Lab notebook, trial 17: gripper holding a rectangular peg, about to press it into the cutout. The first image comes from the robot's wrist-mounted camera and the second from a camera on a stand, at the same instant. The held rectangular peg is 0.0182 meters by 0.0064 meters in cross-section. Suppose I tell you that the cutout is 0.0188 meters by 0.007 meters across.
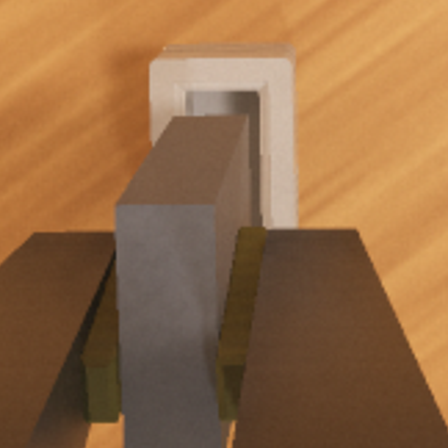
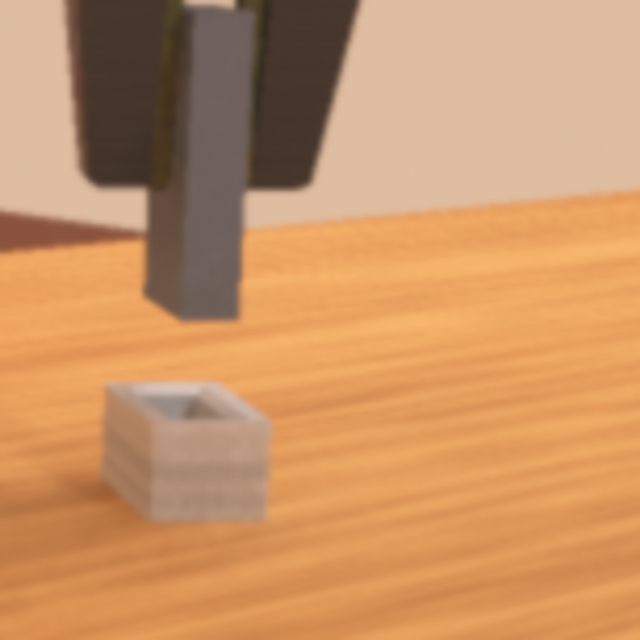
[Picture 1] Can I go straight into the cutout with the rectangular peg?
Yes. It's lined up and straight, so push it straight in.
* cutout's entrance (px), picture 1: (223, 190)
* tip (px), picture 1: (213, 218)
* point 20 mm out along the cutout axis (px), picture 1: (203, 246)
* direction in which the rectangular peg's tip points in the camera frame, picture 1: [-0.01, -0.16, 0.99]
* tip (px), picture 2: (189, 309)
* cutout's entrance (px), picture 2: (185, 401)
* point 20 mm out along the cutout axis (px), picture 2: (193, 220)
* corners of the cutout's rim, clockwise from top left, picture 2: (135, 386), (196, 386), (237, 417), (174, 417)
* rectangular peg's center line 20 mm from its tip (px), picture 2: (198, 126)
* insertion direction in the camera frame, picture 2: [-0.03, 0.98, 0.19]
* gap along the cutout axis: 10.3 mm
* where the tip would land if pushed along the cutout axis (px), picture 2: (185, 401)
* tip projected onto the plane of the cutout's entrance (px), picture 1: (223, 191)
